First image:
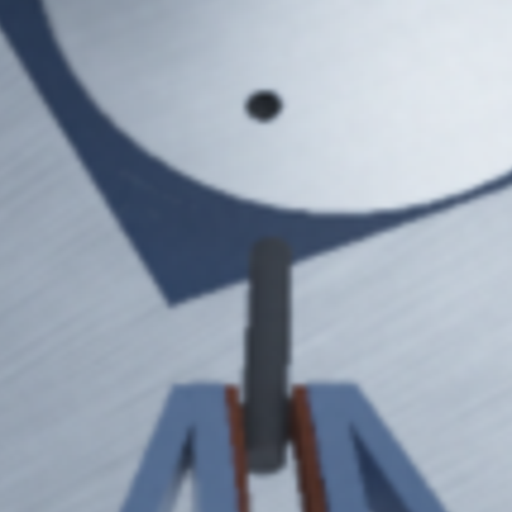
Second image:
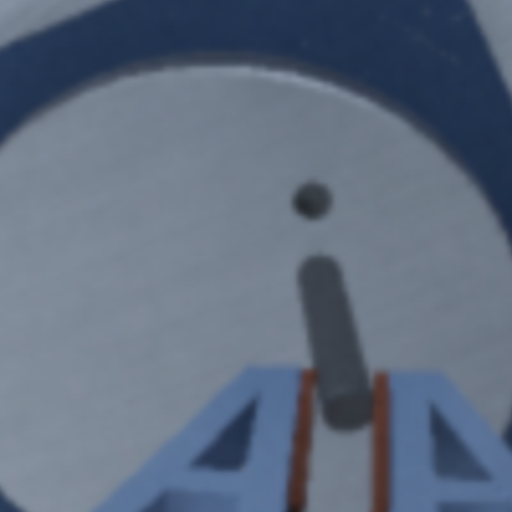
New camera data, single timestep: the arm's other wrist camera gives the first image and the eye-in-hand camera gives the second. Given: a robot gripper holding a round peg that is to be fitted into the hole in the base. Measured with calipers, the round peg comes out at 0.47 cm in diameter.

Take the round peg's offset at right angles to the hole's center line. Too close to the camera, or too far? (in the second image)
Too close.
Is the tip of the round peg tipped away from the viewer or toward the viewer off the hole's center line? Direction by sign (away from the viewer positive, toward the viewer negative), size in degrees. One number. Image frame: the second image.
+1
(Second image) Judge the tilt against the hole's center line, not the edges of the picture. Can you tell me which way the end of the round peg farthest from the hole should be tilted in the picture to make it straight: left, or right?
Left
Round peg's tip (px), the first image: [271, 251]
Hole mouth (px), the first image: [264, 106]
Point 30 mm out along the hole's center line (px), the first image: [283, 259]
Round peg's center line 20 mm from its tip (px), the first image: [266, 382]
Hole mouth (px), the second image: [312, 201]
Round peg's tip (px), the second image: [318, 273]
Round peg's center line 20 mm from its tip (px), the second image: [337, 357]
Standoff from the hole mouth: 26.1 mm
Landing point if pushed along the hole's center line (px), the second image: [320, 185]
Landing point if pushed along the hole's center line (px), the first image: [256, 119]
